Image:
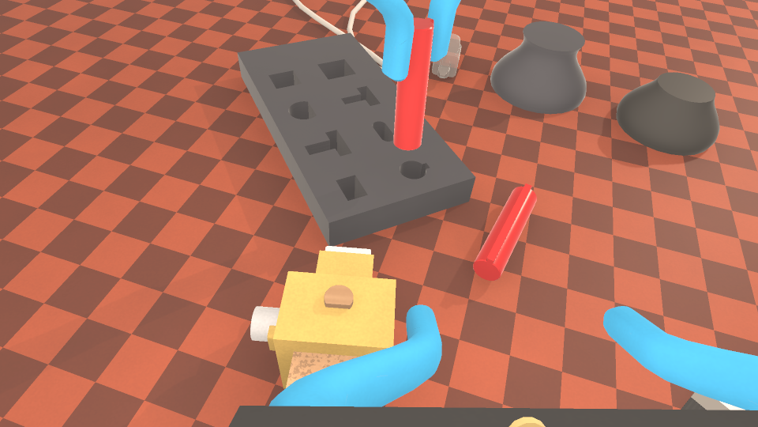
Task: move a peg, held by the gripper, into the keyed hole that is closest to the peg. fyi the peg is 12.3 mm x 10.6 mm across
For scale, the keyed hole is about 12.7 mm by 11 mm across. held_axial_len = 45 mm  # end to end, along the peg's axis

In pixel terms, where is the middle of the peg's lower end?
(407, 143)
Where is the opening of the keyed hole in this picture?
(412, 169)
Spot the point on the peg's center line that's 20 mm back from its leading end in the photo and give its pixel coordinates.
(411, 95)
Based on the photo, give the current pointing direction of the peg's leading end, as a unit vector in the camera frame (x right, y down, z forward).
[-0.03, 0.75, 0.67]
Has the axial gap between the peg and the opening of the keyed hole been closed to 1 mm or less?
no
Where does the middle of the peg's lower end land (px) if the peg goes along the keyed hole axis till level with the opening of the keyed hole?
(403, 172)
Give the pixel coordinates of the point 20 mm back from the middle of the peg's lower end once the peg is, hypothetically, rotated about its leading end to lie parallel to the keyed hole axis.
(412, 98)
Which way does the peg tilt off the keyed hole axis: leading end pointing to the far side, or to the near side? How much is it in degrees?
5 deg to the near side
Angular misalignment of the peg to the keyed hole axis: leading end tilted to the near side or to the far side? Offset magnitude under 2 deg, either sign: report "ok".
near side
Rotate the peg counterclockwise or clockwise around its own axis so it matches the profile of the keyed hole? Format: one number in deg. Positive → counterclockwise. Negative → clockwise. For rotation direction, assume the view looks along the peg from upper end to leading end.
-19
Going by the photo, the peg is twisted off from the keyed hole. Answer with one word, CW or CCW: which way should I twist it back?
CW
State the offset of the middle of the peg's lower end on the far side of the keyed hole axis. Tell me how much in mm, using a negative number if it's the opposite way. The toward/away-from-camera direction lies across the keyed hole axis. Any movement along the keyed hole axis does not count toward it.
-2.6
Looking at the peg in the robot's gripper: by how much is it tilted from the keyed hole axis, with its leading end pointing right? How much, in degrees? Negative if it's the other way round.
2
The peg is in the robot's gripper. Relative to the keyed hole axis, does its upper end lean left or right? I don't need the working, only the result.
left
